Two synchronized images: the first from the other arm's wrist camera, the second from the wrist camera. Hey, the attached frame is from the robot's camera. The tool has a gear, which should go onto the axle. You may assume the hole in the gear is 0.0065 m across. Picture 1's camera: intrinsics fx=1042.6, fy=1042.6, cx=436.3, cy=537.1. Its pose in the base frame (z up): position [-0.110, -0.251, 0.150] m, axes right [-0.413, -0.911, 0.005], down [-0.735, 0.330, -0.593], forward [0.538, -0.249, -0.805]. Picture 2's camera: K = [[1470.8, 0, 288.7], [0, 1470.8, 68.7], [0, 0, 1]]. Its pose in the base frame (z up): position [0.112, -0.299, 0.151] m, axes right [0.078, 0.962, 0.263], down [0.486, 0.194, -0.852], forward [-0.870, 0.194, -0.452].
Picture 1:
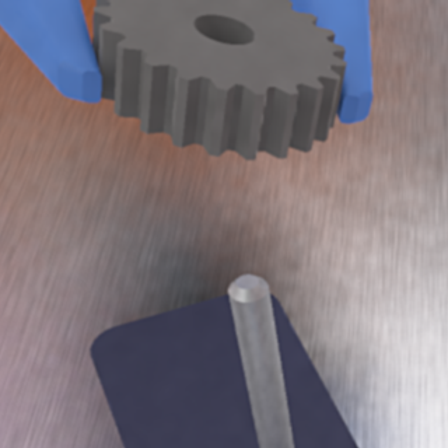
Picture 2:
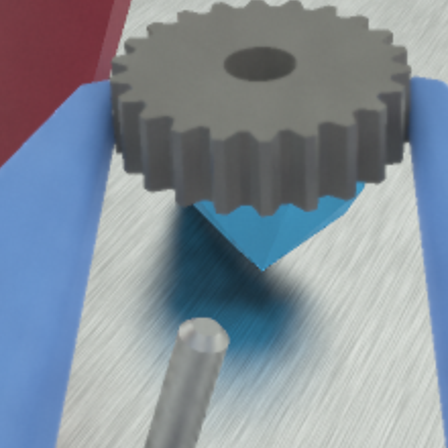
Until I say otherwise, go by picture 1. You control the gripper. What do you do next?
Swing the gear's top 16° left and 2° closer to the camera, pivoting on its bottom. Move the gear 0.0025 m closer to the camera. Then guide it straight on.
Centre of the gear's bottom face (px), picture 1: [216, 94]
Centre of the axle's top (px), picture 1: [247, 281]
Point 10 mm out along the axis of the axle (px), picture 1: [235, 216]
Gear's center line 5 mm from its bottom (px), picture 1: [222, 50]
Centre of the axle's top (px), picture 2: [206, 326]
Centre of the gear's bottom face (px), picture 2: [262, 134]
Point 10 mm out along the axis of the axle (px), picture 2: [231, 246]
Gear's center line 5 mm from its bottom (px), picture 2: [260, 85]
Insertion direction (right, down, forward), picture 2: [-0.26, 0.85, 0.45]
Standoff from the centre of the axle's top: 0.0244 m
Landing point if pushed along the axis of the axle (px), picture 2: [199, 341]
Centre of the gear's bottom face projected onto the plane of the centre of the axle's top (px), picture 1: [247, 269]
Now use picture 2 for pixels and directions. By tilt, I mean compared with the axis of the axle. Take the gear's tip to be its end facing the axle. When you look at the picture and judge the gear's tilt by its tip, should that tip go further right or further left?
The tip should go further left.
